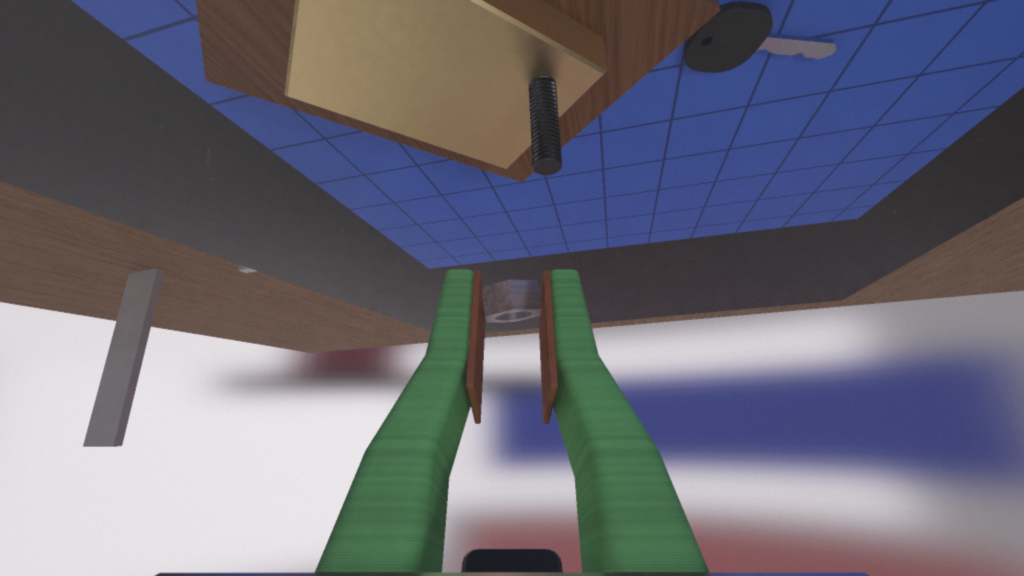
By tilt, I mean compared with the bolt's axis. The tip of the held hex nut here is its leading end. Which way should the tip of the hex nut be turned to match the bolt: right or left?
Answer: Right
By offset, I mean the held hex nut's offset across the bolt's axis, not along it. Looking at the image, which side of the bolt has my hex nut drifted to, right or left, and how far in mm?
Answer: Left, 10.6 mm
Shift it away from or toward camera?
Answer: Away
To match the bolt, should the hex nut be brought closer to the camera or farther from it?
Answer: Farther
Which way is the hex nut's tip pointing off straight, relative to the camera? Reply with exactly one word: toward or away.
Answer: toward
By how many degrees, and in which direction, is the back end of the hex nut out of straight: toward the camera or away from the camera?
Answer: 2.2°, away from the camera
